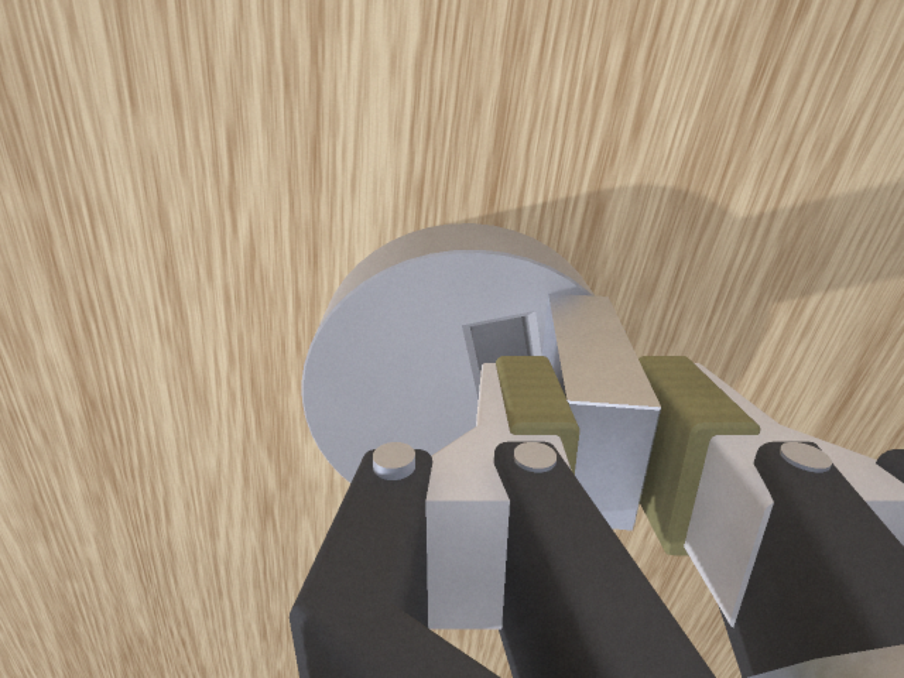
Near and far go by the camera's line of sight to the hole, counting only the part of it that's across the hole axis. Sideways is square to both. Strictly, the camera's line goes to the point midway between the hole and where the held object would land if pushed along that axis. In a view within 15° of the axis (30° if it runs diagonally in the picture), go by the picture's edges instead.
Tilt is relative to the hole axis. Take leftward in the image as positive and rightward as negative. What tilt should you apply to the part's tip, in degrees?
7°

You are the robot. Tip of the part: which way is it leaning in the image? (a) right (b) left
a

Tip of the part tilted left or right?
Right

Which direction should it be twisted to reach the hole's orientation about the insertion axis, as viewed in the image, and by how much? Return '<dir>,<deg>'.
counterclockwise,12

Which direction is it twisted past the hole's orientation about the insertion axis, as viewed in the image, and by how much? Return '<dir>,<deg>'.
clockwise,12

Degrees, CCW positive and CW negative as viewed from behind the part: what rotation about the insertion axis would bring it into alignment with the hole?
12°

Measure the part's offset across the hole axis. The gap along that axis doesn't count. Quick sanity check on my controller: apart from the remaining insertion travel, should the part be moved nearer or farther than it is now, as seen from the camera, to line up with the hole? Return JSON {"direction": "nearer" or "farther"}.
{"direction": "farther"}

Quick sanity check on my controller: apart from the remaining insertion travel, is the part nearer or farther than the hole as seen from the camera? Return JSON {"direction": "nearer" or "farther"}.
{"direction": "nearer"}

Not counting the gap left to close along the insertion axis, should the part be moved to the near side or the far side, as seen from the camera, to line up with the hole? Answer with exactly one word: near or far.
far

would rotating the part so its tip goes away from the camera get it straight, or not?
no

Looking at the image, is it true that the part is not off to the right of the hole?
No

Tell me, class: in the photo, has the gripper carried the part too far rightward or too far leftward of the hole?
It has carried it too far rightward.

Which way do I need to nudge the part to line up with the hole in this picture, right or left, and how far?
Left, 15.6 mm
